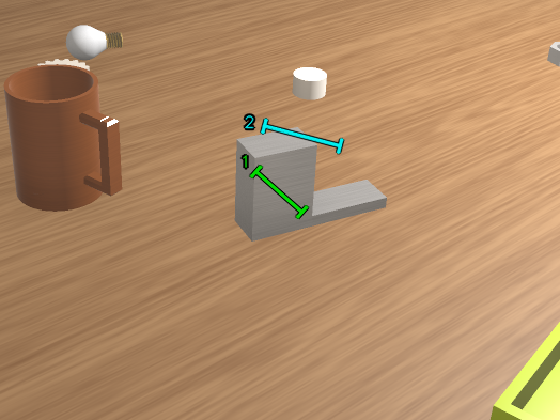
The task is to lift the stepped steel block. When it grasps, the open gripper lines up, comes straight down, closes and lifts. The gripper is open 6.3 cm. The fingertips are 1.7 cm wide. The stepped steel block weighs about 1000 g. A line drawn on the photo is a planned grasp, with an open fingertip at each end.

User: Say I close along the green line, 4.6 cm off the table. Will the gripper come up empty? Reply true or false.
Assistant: true
